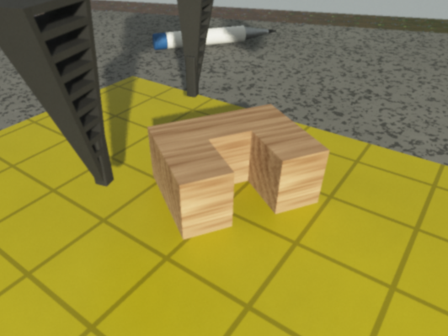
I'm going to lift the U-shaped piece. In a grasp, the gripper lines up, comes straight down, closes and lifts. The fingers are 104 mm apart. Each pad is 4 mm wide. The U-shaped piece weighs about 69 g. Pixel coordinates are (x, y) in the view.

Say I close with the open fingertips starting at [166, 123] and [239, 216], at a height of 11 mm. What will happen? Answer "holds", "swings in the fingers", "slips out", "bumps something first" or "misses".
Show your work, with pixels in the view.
Way in: clear.
The fingers overlap it by 21 mm from their tips.
Width at the pads: 57 mm
Once gripped, the pads press on it about 5° from head-on.
Weight: about 69 g
Center of mass: [229, 161], 16 mm horizontally from the middle of where it's gripped
The pads can hold that.
Answer: holds
